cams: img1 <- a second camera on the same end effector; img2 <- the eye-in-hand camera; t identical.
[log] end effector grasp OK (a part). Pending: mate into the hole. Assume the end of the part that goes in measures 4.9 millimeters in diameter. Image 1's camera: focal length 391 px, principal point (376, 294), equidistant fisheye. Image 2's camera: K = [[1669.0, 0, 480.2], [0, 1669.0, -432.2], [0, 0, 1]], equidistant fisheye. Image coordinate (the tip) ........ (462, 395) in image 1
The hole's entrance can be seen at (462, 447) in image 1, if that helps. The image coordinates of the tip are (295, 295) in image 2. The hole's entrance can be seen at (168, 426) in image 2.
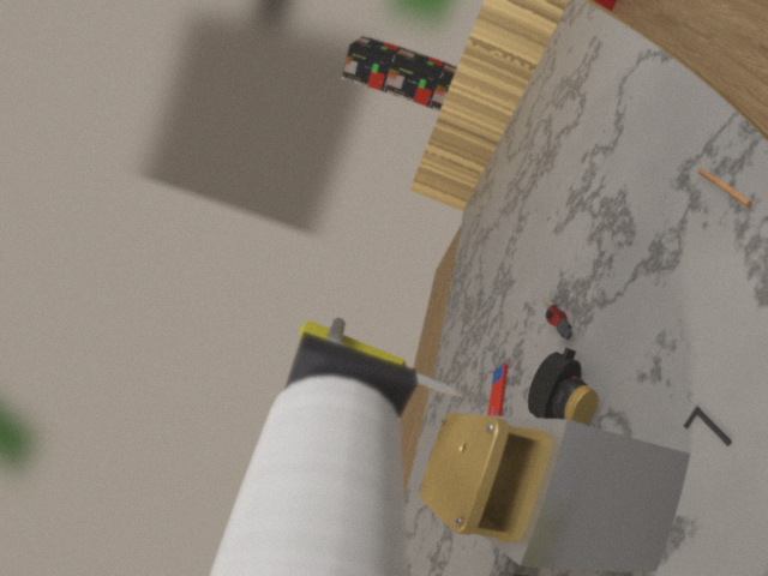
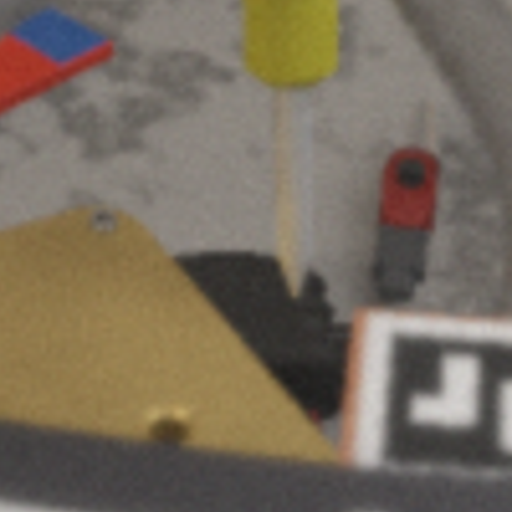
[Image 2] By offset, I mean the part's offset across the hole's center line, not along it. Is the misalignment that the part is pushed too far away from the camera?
Yes
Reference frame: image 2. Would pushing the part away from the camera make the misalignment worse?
Yes
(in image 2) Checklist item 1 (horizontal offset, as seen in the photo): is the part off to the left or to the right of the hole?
Right
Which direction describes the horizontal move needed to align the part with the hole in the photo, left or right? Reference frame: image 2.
Left
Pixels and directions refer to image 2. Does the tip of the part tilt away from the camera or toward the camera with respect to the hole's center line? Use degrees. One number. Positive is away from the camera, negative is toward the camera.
-12
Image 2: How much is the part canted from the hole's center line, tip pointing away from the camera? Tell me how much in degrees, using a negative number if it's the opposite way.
-12
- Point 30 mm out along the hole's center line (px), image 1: (402, 429)
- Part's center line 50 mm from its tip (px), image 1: (369, 358)
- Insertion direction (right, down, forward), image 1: [0.94, 0.35, 0.03]
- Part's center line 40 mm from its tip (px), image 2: (290, 15)
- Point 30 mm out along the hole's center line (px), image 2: (161, 245)
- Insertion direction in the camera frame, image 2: [-0.08, 0.96, 0.28]
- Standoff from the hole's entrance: 4.5 mm
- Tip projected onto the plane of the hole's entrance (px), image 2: (294, 319)
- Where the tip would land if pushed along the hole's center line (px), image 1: (470, 398)
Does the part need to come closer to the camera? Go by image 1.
Yes.
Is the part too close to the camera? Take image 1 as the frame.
No.
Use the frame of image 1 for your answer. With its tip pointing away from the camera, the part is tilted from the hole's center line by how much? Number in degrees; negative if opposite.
-12
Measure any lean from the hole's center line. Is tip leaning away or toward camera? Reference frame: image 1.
toward
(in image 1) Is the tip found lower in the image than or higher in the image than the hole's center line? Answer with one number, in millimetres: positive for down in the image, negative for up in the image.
-23.6
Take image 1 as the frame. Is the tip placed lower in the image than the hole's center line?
No
